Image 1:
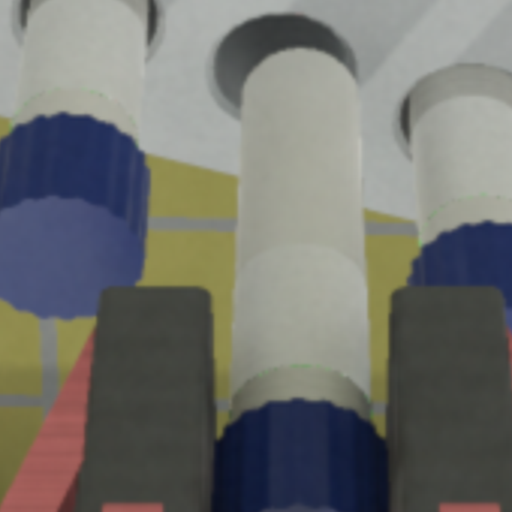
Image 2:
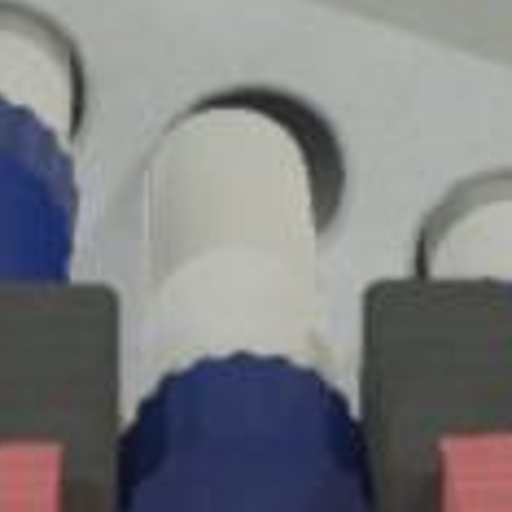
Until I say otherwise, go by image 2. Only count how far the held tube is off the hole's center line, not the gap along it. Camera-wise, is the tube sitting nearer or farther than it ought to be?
nearer
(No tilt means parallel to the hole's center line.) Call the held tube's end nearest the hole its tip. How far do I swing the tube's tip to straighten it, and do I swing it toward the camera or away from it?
2°, away from the camera
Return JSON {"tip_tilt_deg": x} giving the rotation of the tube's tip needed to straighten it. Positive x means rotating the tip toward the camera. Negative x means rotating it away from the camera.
{"tip_tilt_deg": -2}
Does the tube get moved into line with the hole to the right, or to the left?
right
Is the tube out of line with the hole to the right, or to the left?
left
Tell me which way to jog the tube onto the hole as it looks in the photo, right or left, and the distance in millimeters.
Right, 1.5 millimeters
